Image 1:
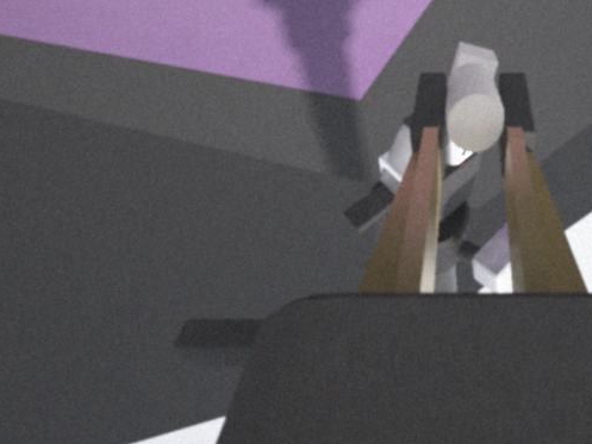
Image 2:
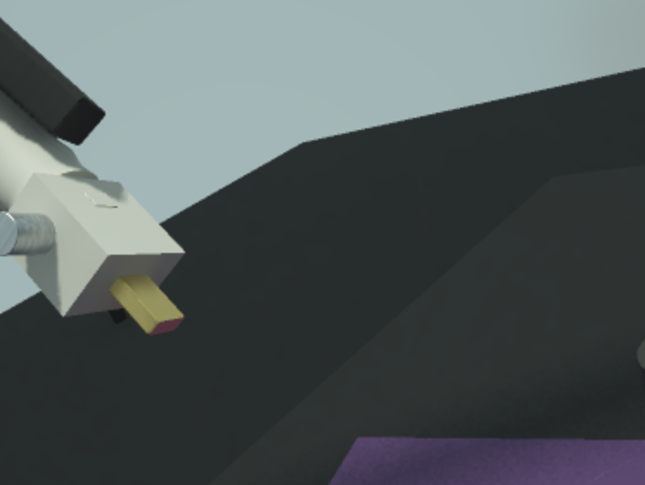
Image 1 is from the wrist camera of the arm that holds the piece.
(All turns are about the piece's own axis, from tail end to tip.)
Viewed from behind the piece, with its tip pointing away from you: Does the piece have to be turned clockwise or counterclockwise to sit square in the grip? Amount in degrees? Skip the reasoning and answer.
15° counterclockwise
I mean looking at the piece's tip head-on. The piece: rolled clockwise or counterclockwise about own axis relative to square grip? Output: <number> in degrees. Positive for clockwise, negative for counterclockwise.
-15
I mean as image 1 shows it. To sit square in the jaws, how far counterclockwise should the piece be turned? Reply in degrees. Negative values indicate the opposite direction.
15
